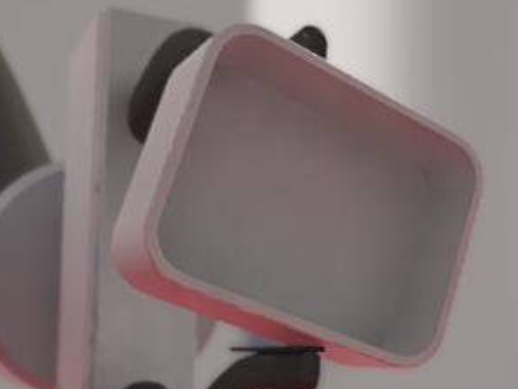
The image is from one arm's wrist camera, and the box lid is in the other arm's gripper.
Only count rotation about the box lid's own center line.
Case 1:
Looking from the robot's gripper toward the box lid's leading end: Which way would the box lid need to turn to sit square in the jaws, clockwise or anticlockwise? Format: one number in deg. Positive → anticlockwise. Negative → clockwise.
-17
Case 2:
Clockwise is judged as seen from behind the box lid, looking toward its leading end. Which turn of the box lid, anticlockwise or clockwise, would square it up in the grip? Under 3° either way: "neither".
Clockwise
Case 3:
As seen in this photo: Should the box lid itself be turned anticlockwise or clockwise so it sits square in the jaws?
Anticlockwise
